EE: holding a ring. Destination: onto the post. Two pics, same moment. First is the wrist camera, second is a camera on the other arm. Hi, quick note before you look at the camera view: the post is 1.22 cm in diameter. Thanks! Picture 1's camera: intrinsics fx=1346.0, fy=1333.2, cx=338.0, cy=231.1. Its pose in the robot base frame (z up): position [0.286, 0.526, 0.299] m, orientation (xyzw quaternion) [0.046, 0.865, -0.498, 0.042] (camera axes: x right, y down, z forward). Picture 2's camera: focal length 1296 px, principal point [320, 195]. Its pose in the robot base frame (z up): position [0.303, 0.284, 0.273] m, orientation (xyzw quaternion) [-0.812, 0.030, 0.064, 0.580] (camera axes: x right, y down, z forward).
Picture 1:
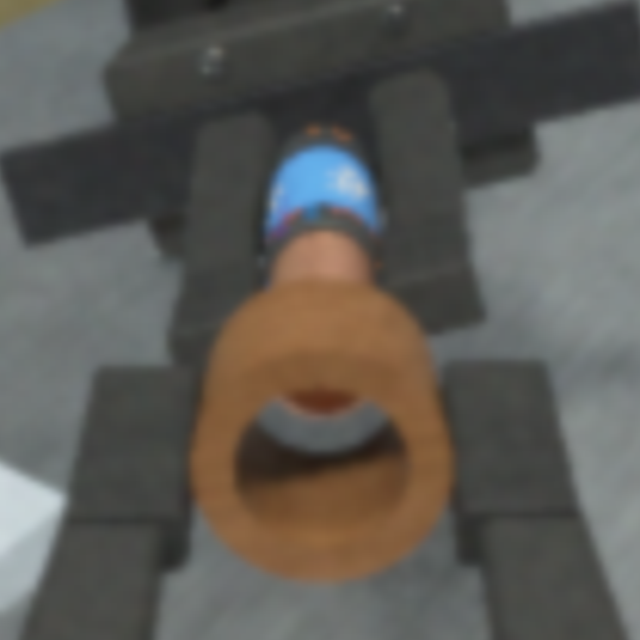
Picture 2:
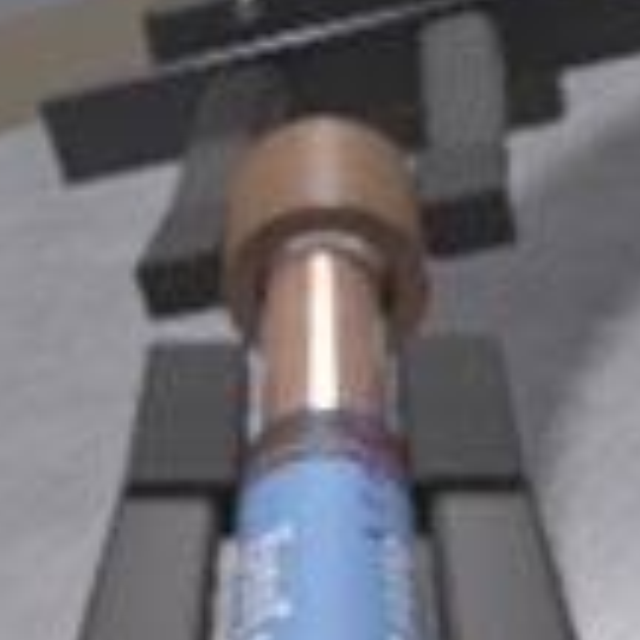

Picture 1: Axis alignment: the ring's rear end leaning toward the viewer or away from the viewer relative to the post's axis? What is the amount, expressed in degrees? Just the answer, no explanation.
0 degrees
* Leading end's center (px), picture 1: [321, 381]
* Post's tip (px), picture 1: [323, 368]
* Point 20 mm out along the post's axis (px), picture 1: [323, 459]
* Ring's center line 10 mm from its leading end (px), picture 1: [321, 424]
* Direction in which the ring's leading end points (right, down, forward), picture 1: [-0.01, -0.30, 0.95]
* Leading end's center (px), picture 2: [327, 294]
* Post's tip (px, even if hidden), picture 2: [322, 285]
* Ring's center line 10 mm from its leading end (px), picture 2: [326, 243]
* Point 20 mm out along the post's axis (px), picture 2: [321, 190]
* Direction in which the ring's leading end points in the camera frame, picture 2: [0.01, 0.52, -0.85]
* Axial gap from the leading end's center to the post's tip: 0 mm
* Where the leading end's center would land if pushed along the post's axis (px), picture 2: [327, 295]
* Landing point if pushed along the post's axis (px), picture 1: [321, 380]
